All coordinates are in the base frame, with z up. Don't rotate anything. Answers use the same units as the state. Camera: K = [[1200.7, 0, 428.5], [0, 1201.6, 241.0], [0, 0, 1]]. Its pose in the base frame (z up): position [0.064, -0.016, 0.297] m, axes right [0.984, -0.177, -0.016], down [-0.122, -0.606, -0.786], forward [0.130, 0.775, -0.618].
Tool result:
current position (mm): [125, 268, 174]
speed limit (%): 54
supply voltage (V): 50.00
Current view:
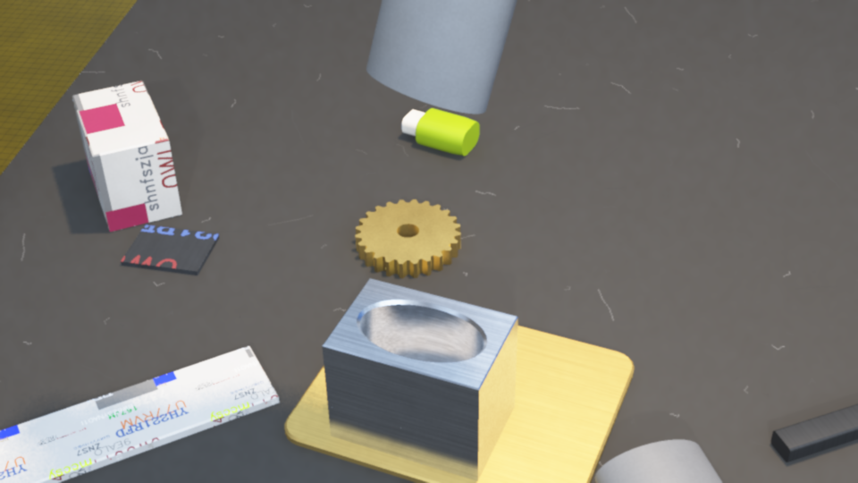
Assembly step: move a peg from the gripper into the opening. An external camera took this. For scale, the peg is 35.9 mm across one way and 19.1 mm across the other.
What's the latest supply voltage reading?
50.00 V

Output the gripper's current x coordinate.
125
